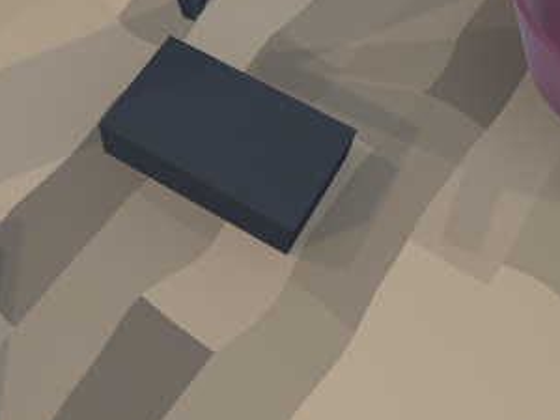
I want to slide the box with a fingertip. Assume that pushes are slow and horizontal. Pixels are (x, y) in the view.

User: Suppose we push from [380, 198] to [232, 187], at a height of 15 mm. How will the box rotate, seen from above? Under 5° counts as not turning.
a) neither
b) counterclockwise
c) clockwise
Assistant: c
